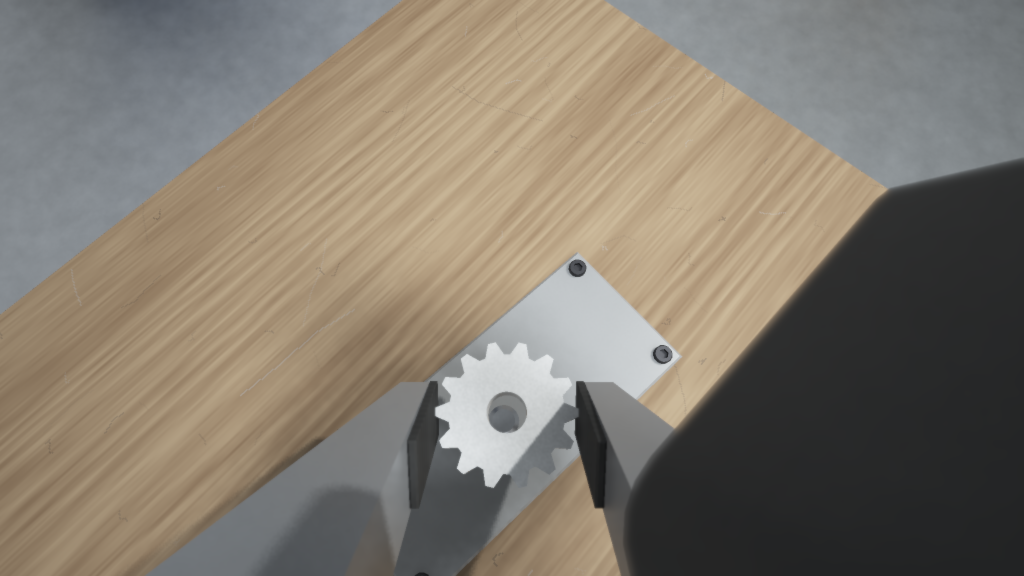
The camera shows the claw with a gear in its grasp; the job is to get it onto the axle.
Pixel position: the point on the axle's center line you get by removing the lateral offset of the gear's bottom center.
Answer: (503, 419)
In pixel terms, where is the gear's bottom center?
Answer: (507, 414)
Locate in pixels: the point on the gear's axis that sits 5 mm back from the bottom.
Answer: (506, 413)
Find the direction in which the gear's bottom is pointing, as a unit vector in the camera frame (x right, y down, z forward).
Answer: [0.01, 0.31, 0.95]
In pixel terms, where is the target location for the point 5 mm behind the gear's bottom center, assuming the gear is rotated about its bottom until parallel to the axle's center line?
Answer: (507, 413)
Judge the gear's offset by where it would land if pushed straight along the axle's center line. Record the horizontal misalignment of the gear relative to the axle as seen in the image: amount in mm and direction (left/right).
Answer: 1.0 mm right
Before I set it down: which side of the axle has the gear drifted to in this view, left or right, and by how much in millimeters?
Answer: Right, 1.0 millimeters
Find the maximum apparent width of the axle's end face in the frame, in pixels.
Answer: 23 px
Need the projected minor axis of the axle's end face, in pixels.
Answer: 23 px
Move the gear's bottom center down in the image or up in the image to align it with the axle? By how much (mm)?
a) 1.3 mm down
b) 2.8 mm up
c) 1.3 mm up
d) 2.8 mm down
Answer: a
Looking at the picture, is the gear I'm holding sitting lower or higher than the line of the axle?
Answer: higher
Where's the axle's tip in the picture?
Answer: (503, 420)
